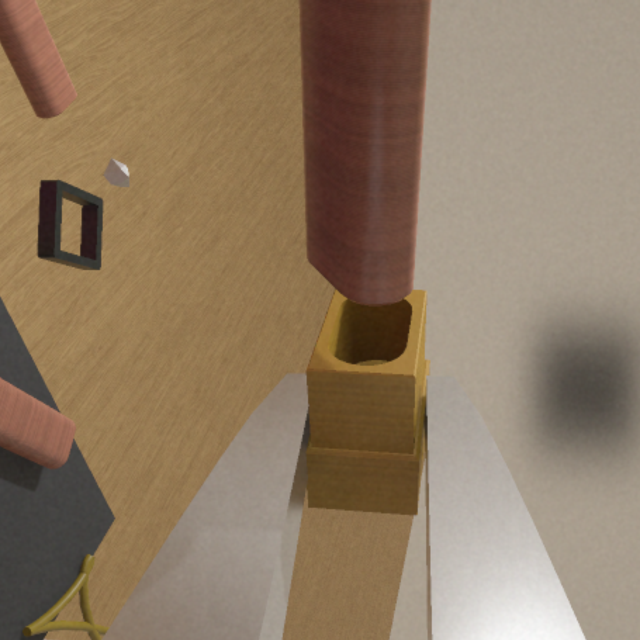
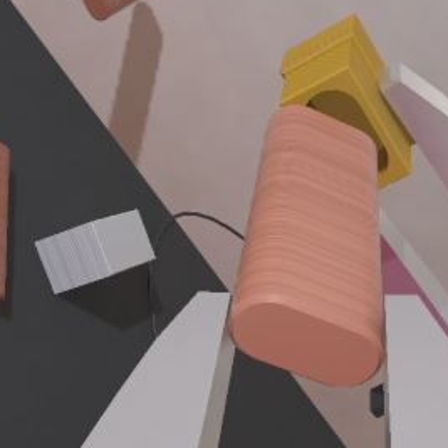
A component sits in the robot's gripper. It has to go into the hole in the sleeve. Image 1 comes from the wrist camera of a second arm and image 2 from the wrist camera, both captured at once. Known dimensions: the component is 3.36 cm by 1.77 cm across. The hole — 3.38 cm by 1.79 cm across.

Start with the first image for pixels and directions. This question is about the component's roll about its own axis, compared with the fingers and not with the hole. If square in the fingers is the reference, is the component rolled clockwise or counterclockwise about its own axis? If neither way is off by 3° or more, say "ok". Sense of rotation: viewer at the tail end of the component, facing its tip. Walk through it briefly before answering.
Across its tip, its midline runs from (328, 280) to (386, 268)
Square in the fingers, that would run from (337, 286) to (377, 263)
So it's rolled about 25° clockwise
=> clockwise
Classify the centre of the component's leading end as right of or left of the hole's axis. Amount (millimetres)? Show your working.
Tip at (358, 274), hole at (371, 326)
Gap along the axis ≈ 9.8 mm
Pushed straight in, it lands at (359, 311)
Its miss has a component of 12.4 px left
Scale that way ≈ 4.19 px/mm
Offset = 12.4 / 4.19 = 3.0 mm
=> left, 3.0 mm
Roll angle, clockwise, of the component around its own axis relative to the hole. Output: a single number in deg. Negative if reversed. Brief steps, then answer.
Across its tip, its midline runs from (328, 280) to (386, 268)
Matched to the hole, that would run from (326, 271) to (390, 277)
So it's rolled about 35° counterclockwise
=> -35
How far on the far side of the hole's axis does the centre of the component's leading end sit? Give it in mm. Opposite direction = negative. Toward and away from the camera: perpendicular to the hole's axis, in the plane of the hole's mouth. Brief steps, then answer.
The first image: tip at (358, 274), hole at (371, 326)
The second image: tip at (322, 142), hole at (346, 139)
Let g be the gap along the axis, d the offset away from the first image's camera, and s the offset to the right in the first image
s ≈ -3.0 mm
In the first image it looks 12.1 mm out along the axis: 0.86 g + 0.51 d + 0.01 s = 12.1
In the second image it looks 1.5 mm out along the axis: 0.44 g - 0.66 d - 0.61 s = 1.5
Solving: g = 9.9 mm, d = 7.1 mm
=> 7.1
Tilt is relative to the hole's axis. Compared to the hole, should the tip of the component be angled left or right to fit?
Right.
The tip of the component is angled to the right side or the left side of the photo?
It is angled to the left side.
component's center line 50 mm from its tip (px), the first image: (361, 45)
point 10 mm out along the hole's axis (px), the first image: (371, 287)
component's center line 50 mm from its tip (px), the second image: (315, 232)
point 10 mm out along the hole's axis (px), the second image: (345, 155)
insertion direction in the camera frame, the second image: [0.05, -0.62, 0.78]
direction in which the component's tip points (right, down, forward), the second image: [0.02, -0.61, 0.79]
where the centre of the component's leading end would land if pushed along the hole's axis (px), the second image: (324, 127)
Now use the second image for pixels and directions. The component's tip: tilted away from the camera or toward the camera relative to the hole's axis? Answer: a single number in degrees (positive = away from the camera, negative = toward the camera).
1
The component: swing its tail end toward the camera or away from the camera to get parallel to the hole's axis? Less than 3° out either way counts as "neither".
neither
